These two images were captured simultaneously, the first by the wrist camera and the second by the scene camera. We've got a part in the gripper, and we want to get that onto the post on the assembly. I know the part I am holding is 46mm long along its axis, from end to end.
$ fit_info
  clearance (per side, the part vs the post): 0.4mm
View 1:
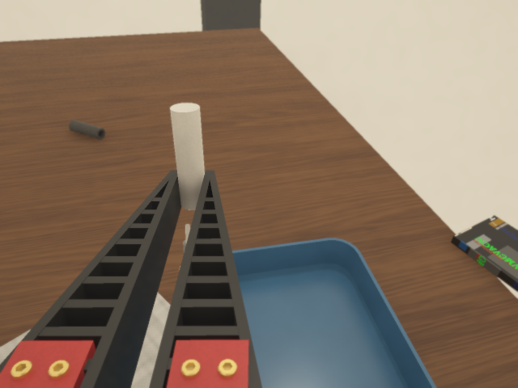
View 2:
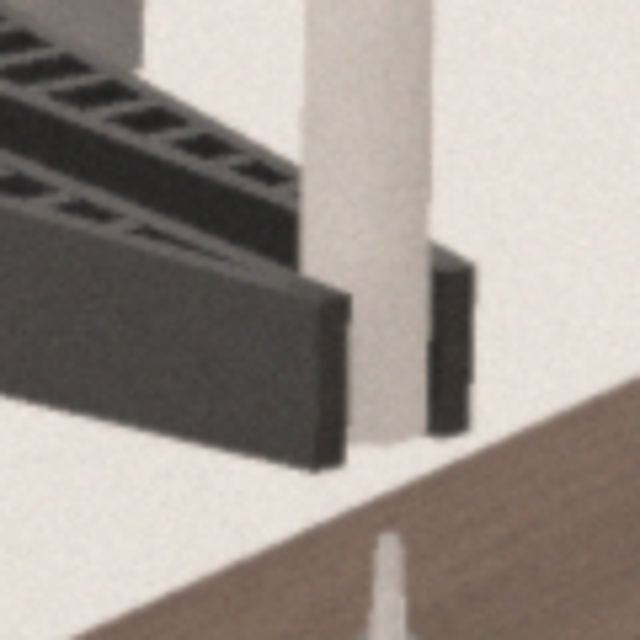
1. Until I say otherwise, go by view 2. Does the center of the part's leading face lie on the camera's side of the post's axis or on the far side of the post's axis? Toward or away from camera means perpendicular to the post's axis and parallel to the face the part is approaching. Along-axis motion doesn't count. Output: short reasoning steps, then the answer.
View 2: leading end at (362,427), post at (389,537)
View 1: leading end at (194,203), post at (187,225)
Let g be the gap along the axis, d the offset away from view 2's camera, and s the offset to the right in view 2
s ≈ -2.7 mm
In view 2 it looks 10.2 mm out along the axis: 0.94 g + 0.33 d = 10.2
In view 1 it looks 4.0 mm across the axis (right is positive): -0.81 d - 0.59 s = 4.0
Solving: g = 11.9 mm, d = -3.0 mm
=> camera's side
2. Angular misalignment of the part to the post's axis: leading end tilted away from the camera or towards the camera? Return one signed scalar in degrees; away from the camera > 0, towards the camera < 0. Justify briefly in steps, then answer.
If it were straight, the part would be seen about 72° from end-on
It's seen about 72° from end-on
Its back end leans 72 - 72 = 0°
=> 0
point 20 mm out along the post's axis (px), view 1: (183,188)
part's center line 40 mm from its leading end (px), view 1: (186,121)
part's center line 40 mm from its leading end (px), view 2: (369,8)
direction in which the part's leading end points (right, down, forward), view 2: [-0.03, 0.94, 0.33]
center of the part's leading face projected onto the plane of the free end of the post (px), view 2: (360,547)
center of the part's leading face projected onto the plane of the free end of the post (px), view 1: (195,224)
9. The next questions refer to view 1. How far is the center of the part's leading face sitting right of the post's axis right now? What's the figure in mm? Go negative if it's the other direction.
4.0
